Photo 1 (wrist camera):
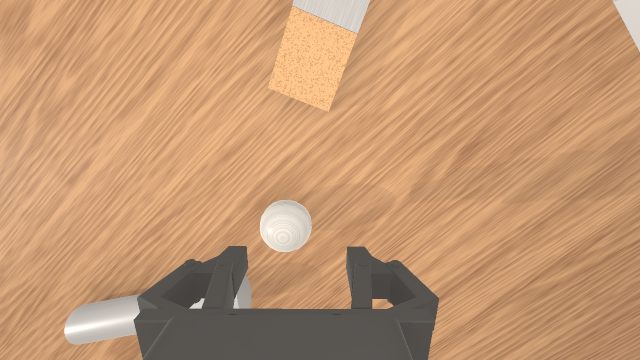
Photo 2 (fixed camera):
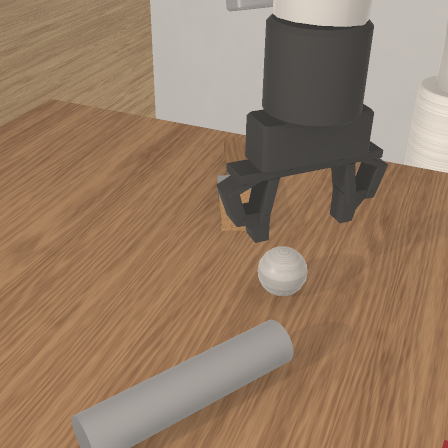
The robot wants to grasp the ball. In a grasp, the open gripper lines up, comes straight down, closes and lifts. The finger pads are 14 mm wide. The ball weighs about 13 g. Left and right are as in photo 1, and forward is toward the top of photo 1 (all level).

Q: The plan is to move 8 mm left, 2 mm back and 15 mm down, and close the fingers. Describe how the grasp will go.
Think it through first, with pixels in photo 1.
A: Open fingertips: [241, 246] and [331, 247]
Their height above the table: 38 mm
Way in: clear.
Between the pads: nothing. They close 4 mm short of it.
Answer: The fingers miss it, and close on air.

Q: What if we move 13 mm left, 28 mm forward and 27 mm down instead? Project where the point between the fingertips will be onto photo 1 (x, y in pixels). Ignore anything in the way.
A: [277, 192]

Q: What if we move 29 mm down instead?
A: [300, 231]

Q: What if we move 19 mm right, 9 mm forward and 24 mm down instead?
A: [330, 222]

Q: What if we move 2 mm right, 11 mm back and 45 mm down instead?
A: [304, 235]

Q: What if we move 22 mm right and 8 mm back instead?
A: [337, 269]

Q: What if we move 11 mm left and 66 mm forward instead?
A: [270, 132]

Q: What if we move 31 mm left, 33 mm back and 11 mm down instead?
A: [249, 295]

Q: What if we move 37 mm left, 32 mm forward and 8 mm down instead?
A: [225, 196]
